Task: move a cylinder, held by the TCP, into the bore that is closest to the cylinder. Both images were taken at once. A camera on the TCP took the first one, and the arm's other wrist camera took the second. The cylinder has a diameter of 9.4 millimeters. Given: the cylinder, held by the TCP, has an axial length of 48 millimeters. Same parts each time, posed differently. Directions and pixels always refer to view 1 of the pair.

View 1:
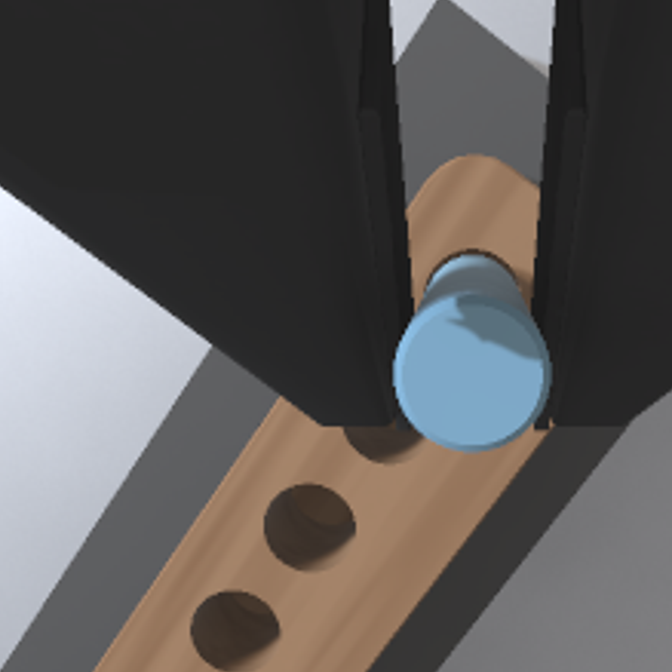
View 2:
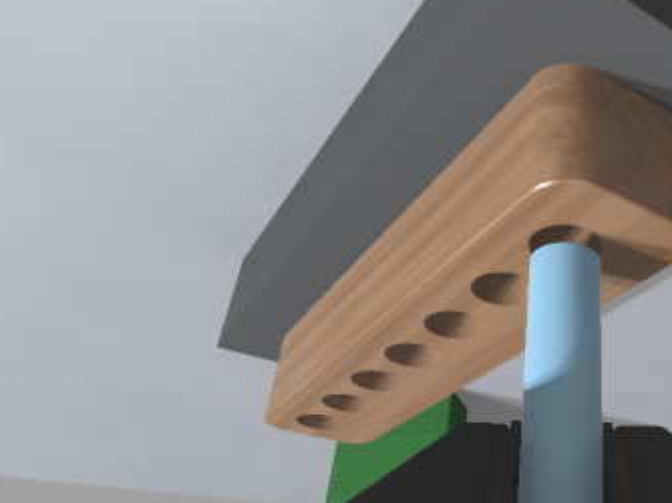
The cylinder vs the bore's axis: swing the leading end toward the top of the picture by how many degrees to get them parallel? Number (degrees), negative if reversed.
0
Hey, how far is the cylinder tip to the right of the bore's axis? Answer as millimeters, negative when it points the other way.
0
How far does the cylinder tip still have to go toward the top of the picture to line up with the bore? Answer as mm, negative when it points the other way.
0
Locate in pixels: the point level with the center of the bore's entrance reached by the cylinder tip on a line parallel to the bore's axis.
(472, 301)
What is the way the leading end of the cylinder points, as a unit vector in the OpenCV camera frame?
[0.00, -0.30, 0.95]

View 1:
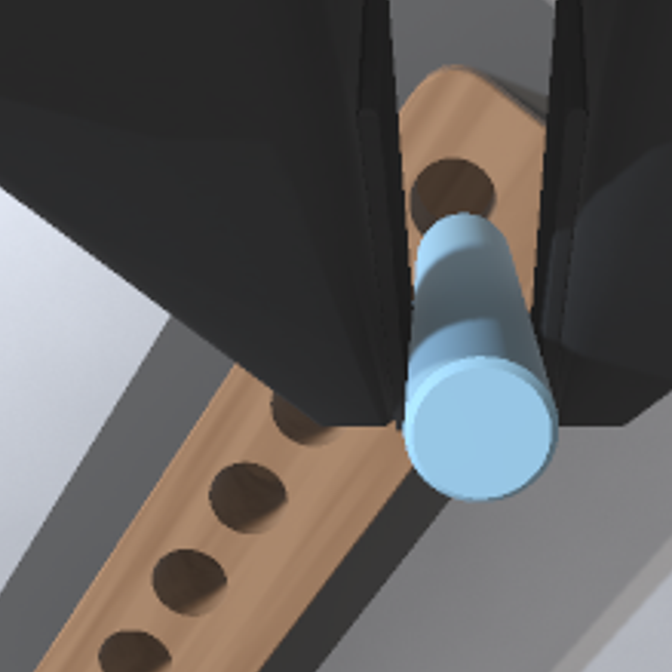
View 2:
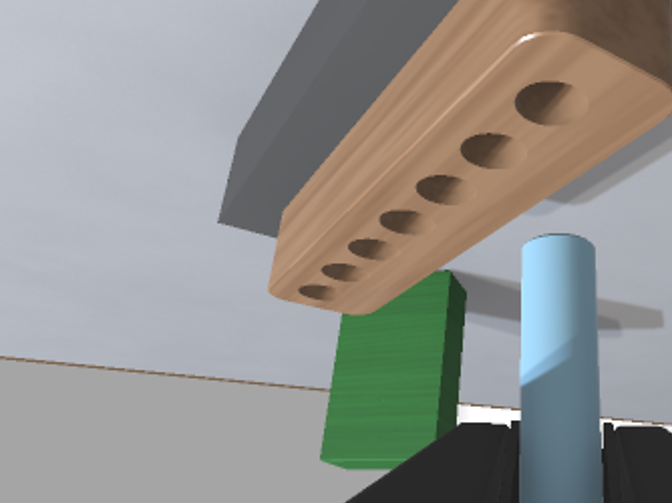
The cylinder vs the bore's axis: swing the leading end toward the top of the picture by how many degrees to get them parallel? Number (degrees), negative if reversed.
-1
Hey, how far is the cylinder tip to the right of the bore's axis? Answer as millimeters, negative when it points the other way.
1
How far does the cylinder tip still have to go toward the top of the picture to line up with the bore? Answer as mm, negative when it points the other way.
3
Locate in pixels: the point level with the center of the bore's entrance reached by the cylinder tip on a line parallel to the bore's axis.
(465, 227)
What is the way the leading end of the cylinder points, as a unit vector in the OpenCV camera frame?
[-0.03, -0.45, 0.89]
